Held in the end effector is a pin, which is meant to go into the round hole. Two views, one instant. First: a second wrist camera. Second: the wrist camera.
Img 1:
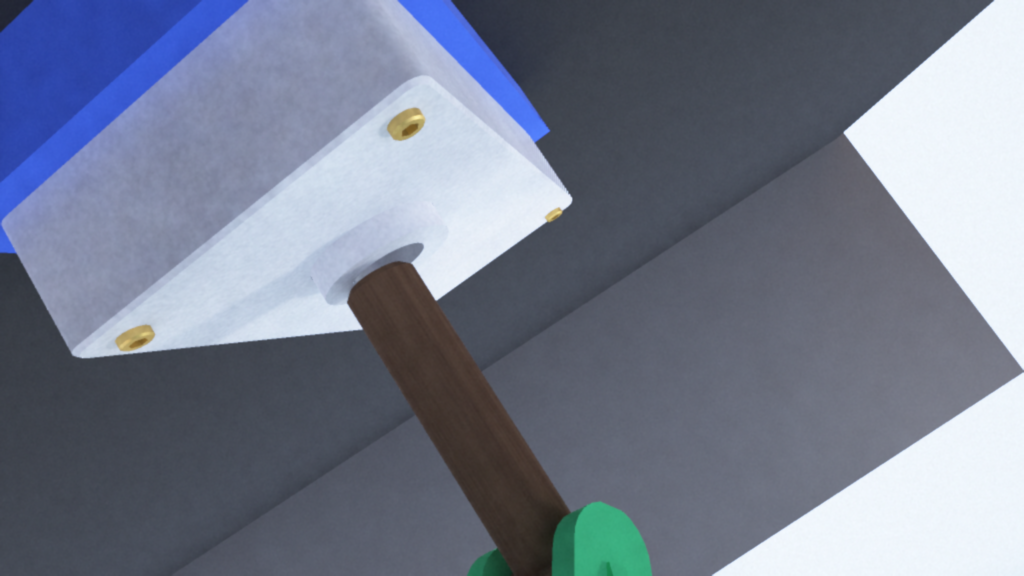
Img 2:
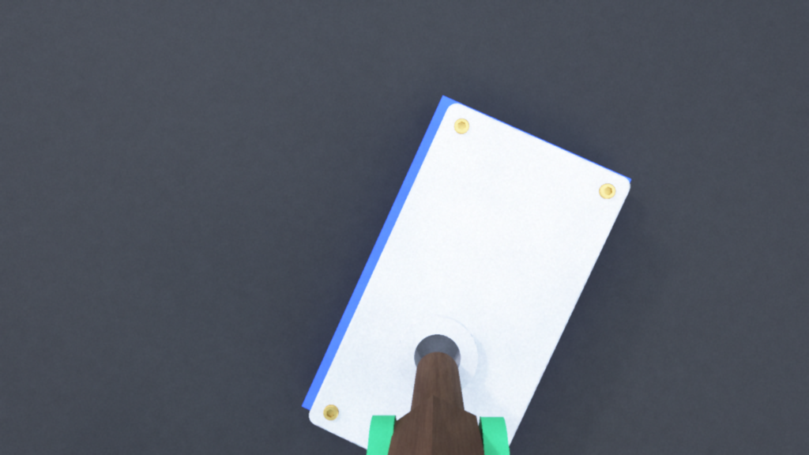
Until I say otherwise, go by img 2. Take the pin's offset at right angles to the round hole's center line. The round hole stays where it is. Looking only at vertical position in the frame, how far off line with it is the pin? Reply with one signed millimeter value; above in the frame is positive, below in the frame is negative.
-4 mm
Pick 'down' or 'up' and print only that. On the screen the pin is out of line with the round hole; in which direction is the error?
down
